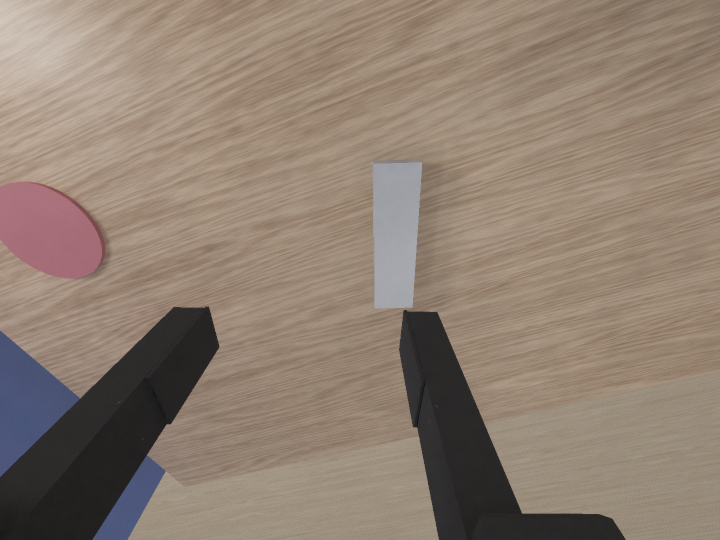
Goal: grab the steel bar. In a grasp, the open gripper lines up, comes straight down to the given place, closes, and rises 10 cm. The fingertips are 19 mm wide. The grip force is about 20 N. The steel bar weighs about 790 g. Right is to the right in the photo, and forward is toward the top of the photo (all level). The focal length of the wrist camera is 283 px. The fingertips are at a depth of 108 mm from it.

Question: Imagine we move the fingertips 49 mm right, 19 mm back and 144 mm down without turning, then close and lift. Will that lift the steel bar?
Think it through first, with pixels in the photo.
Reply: Open fingertips: (351, 239) and (433, 241)
Their height above the table: 16 mm
Way in: clear.
The fingers overlap it by 6 mm from their tips.
Width at the pads: 37 mm
Once gripped, the pads press on it head-on.
Weight: about 790 g
Center of mass: (394, 239), 2 mm horizontally from the middle of where it's gripped
The pads can hold that.
Answer: Yes

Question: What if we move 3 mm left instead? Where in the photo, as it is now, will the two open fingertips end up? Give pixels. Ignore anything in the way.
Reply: (207, 327) and (393, 330)

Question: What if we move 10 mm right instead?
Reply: (242, 327) and (428, 330)
